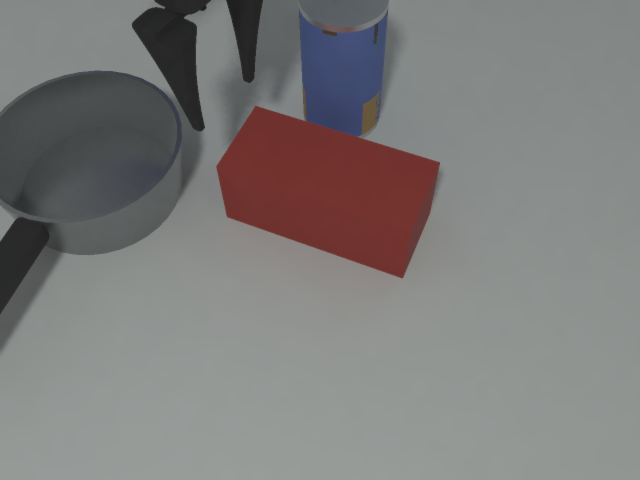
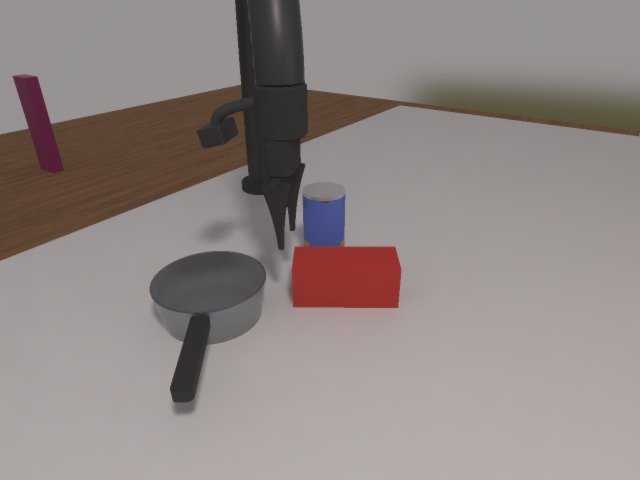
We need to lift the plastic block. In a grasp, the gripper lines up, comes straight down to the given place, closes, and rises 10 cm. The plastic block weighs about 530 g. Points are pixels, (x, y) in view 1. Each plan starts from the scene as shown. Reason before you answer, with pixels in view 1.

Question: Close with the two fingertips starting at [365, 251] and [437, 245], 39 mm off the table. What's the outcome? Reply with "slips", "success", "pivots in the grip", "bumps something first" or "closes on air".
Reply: Way in: clear.
The fingers overlap it by 23 mm from their tips.
They meet a corner or a slope.
That's too steep for friction to hold.
Answer: slips

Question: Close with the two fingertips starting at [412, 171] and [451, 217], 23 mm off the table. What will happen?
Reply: Way in: clear.
The fingers overlap it by 39 mm from their tips.
They meet a corner or a slope.
That's too steep for friction to hold.
Answer: It slips out as the fingers close.
